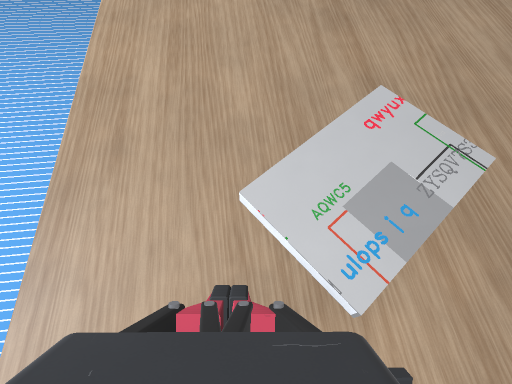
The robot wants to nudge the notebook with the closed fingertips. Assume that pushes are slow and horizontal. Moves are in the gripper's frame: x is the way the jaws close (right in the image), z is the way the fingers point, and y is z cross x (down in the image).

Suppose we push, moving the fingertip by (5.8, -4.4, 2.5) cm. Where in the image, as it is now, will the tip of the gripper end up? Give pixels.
(327, 217)

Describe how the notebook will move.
It slides along with almost no turn.

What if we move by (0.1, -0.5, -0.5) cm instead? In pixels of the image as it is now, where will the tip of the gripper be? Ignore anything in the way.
(231, 298)
